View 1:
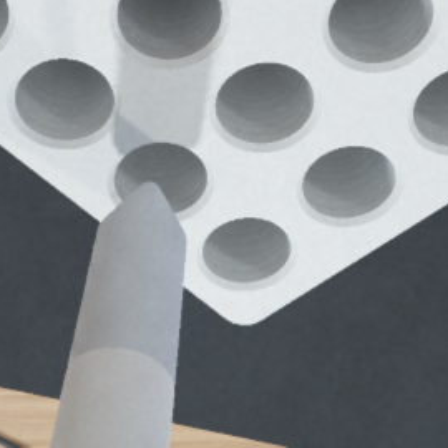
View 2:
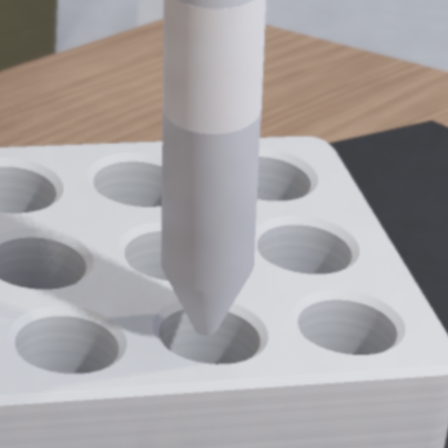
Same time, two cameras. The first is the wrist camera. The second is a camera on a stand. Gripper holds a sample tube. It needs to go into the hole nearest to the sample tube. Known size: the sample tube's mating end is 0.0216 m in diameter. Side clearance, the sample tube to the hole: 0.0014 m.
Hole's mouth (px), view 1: (160, 184)
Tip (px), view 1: (149, 190)
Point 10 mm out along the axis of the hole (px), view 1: (162, 210)
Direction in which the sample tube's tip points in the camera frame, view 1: [0.10, -0.48, 0.87]
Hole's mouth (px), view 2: (210, 330)
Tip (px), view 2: (205, 328)
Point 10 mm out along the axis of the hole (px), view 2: (215, 295)
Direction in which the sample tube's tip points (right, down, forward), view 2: [-0.01, 0.80, 0.60]
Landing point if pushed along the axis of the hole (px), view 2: (204, 336)
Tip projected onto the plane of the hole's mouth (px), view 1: (149, 184)
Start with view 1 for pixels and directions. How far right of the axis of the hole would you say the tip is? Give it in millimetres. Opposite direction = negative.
-3.0
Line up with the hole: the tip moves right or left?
Right
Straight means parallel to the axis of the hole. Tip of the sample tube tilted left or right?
Right
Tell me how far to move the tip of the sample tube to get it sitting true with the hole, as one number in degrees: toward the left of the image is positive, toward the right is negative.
6.5°
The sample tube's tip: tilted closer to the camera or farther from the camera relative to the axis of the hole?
Farther
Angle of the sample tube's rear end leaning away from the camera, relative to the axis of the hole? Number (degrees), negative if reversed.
-2.8
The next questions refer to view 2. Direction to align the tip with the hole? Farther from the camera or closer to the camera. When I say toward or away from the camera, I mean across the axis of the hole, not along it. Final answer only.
Farther
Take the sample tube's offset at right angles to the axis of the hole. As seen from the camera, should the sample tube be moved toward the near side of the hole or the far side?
far
